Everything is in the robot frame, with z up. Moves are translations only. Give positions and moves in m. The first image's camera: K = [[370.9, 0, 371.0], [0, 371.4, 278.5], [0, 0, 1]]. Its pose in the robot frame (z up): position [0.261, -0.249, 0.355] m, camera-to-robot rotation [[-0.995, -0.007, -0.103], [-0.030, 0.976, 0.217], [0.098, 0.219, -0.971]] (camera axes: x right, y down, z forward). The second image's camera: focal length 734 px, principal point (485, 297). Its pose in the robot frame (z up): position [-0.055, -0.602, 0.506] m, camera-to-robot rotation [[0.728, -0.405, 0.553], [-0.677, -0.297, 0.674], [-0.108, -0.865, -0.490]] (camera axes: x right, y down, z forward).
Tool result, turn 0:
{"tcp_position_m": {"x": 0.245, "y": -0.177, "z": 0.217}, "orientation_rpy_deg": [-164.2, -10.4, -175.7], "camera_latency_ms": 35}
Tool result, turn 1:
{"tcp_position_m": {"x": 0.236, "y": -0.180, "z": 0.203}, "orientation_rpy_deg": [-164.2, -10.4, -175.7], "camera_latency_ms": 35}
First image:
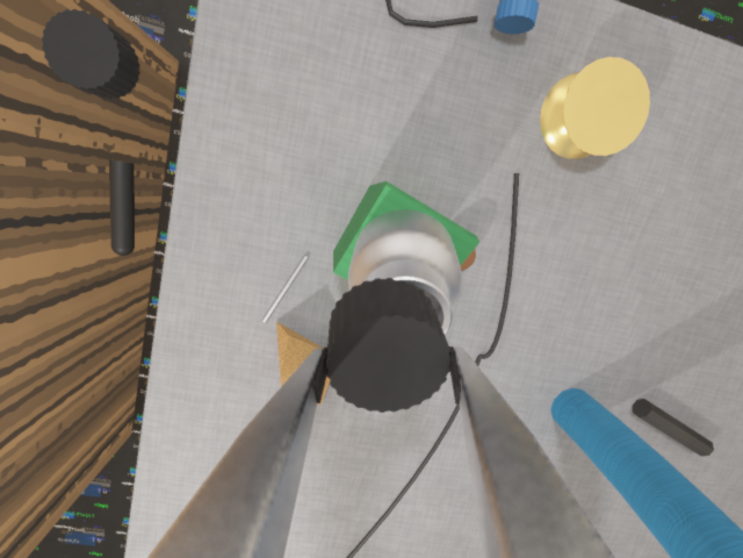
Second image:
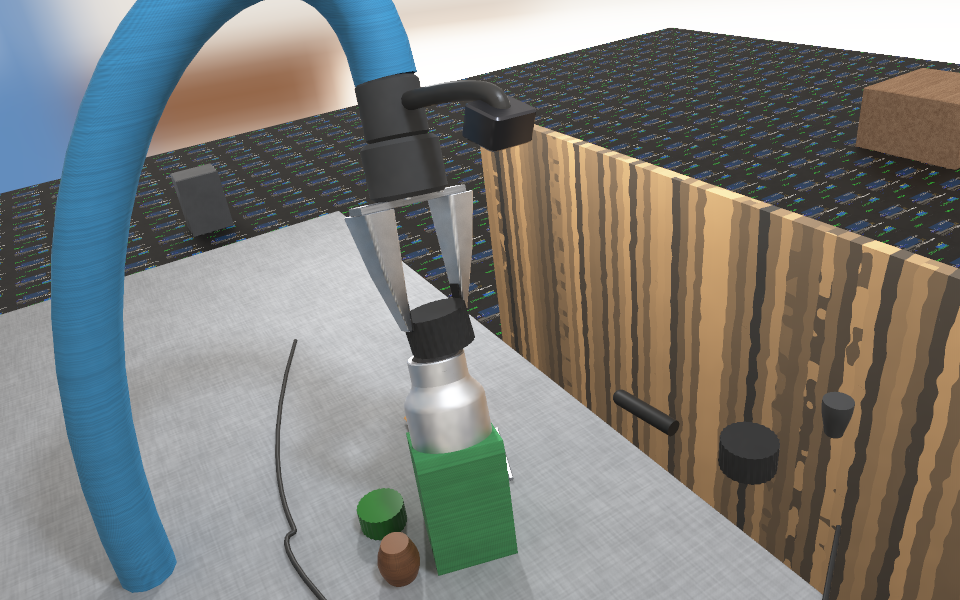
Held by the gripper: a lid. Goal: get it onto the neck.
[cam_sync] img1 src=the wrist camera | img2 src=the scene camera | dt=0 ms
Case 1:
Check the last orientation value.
[-164.2, -10.4, -175.7]

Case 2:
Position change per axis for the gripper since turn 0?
{"x": -0.009, "y": -0.003, "z": -0.014}
